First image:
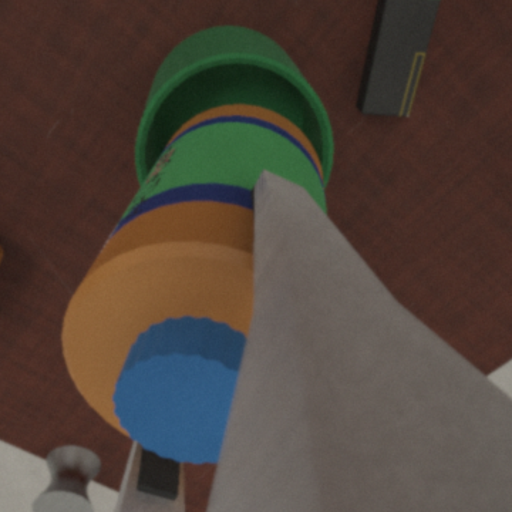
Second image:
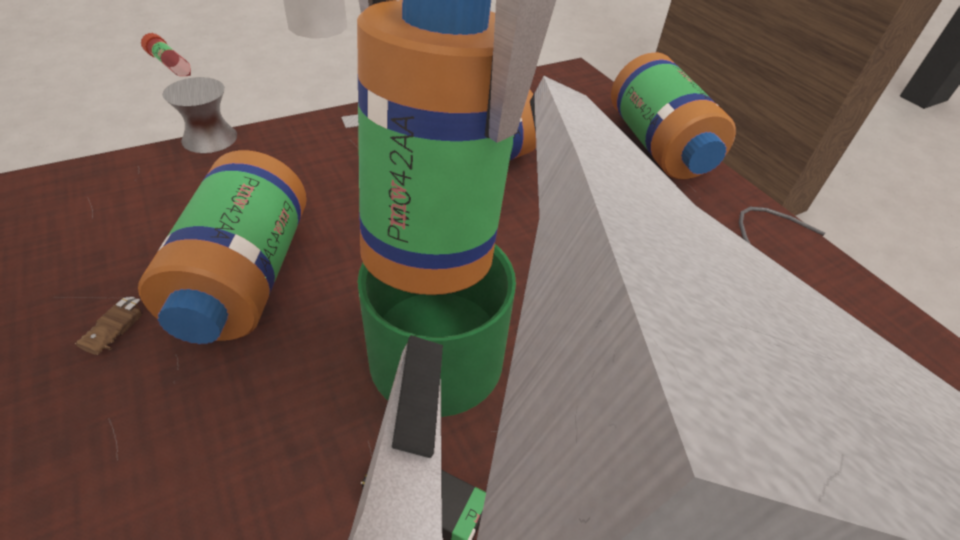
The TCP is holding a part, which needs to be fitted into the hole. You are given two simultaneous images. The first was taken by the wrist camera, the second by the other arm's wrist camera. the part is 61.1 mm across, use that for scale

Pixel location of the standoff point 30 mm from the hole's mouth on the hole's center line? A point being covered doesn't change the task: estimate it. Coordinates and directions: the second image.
(438, 231)

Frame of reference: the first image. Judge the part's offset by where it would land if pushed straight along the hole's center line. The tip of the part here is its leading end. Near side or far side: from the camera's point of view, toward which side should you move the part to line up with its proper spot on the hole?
Near side

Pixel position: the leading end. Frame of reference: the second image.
(427, 254)

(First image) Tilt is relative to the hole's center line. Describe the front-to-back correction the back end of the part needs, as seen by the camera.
Leaning away from the camera

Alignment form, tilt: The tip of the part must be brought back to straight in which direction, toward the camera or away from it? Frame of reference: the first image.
The tip must be brought back 2° toward the camera.

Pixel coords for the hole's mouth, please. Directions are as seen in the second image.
(437, 277)

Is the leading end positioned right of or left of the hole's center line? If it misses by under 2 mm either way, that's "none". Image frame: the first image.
none

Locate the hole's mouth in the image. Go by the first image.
(234, 163)

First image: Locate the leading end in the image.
(239, 190)

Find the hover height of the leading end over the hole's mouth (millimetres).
14.5

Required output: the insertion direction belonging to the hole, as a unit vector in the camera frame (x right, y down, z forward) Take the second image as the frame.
[-0.06, 0.69, 0.72]

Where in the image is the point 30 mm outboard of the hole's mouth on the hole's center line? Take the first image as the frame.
(239, 193)

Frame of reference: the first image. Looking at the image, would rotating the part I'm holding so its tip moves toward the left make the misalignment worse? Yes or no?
No

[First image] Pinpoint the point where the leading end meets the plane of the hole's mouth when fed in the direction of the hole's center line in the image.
(237, 175)

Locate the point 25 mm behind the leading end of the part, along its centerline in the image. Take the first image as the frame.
(232, 218)

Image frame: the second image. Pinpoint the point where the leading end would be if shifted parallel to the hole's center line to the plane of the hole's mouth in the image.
(427, 275)
